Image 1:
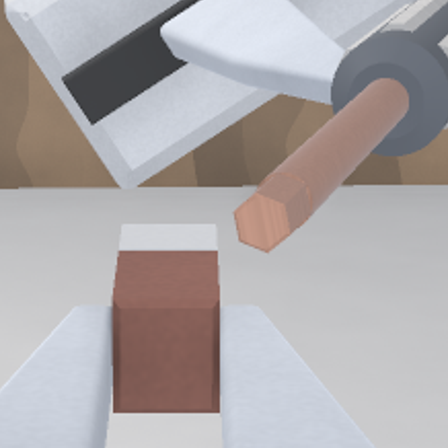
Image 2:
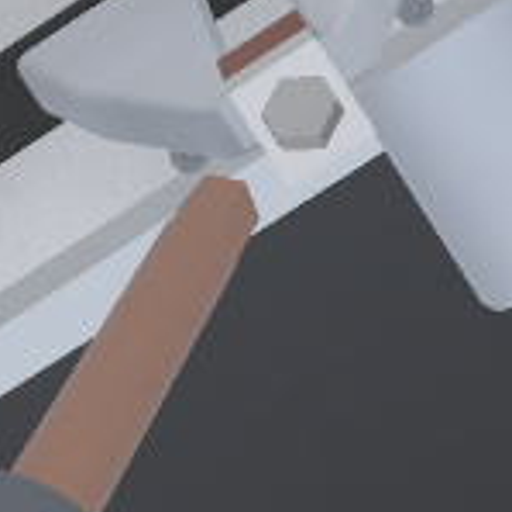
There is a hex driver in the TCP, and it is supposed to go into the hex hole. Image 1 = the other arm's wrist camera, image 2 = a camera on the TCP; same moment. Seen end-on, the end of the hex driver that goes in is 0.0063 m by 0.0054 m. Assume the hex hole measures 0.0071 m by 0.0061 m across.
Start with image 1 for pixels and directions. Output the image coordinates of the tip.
[260, 224]
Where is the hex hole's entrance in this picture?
[169, 275]
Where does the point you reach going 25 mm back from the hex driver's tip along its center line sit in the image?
[314, 171]
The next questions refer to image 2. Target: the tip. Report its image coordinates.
[221, 208]
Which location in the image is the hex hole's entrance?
[302, 113]
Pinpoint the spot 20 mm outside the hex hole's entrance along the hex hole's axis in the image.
[320, 148]
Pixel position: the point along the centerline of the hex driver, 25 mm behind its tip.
[157, 318]
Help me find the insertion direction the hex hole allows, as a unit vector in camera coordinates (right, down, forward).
[0.04, -0.21, 0.98]
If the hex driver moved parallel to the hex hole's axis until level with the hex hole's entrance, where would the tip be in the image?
[211, 172]
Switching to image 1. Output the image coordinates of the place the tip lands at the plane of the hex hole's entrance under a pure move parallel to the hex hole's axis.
[268, 274]
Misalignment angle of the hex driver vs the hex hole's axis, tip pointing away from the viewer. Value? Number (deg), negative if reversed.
-1.2
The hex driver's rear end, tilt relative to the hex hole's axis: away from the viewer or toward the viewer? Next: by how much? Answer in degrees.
1.2° away
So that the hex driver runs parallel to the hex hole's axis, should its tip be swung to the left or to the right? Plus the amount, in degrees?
15.9° right
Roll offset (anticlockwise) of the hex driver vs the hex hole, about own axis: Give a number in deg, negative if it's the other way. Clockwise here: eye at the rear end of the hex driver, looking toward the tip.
-11.7
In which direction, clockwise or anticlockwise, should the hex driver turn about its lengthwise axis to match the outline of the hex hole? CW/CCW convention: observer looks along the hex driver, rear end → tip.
Anticlockwise
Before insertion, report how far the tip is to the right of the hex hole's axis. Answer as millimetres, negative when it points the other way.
+9
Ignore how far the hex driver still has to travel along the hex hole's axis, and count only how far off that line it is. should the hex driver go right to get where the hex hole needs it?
no
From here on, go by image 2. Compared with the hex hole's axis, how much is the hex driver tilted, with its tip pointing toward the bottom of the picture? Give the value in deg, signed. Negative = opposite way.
-9.1
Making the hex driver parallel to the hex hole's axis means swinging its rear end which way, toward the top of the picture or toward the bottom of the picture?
Up
